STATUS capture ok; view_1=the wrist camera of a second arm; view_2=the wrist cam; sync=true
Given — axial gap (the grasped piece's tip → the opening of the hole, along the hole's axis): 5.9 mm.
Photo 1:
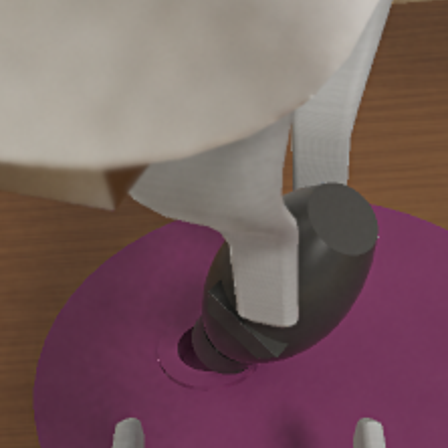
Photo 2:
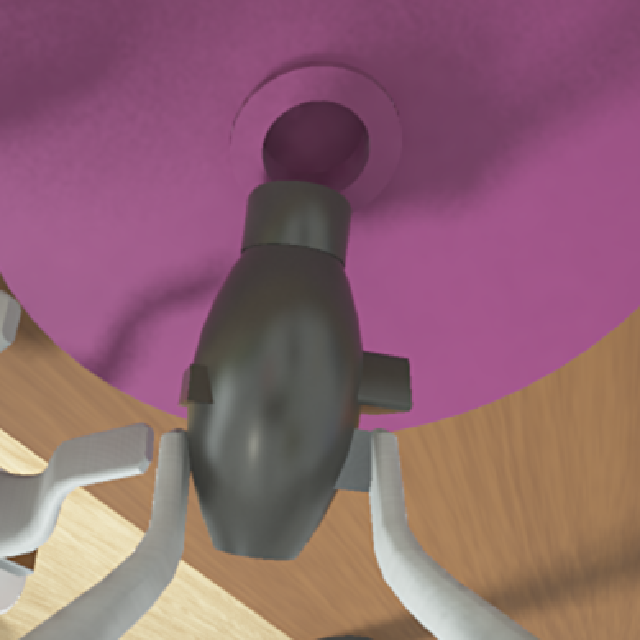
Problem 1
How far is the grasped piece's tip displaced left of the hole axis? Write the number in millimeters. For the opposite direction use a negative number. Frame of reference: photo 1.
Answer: -3.7
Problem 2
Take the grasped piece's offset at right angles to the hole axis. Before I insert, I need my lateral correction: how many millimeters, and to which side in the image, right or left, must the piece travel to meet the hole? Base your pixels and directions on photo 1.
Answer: 3.7 mm, left
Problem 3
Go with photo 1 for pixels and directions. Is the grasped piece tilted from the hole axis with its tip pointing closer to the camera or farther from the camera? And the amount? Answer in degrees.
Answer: Farther, 25°
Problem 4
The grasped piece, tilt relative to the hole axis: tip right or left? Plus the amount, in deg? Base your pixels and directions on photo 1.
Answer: Left, 22°
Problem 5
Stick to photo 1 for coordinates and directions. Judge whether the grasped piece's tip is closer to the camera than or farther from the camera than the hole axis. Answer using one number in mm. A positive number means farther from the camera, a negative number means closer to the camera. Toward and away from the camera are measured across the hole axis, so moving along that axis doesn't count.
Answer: -5.4
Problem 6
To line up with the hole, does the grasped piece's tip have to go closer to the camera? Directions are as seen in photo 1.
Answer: No
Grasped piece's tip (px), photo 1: [223, 342]
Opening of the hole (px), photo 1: [210, 345]
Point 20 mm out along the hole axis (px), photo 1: [202, 291]
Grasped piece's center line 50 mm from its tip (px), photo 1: [312, 251]
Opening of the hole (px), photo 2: [315, 152]
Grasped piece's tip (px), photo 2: [300, 202]
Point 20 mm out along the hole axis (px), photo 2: [325, 226]
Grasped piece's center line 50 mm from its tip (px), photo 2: [264, 483]
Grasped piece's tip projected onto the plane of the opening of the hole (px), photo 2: [298, 182]
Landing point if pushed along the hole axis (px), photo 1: [225, 357]
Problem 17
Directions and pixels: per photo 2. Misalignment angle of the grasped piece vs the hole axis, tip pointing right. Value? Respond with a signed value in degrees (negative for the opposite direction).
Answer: 13
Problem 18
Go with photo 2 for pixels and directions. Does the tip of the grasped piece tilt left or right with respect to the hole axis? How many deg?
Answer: Right, 13°
